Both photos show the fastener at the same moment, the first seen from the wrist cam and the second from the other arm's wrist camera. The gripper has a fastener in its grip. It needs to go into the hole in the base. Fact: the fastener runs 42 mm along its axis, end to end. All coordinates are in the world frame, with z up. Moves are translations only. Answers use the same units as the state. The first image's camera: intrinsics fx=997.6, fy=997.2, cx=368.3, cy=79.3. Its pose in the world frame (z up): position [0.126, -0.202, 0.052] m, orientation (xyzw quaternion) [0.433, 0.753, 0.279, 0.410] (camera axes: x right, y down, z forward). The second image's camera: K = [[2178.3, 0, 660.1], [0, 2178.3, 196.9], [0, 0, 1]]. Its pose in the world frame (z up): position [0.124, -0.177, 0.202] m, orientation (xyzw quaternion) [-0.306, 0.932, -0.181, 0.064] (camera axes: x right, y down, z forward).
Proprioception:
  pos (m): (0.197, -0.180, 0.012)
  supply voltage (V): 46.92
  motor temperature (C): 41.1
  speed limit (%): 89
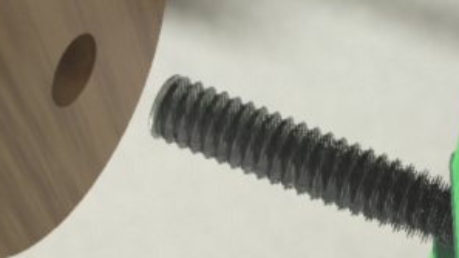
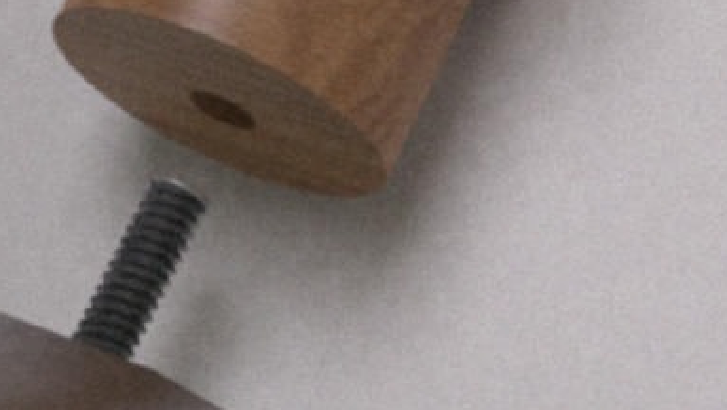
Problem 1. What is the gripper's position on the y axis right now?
-0.180 m

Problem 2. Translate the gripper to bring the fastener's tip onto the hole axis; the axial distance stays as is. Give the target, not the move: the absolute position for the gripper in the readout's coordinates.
(0.197, -0.180, 0.012)
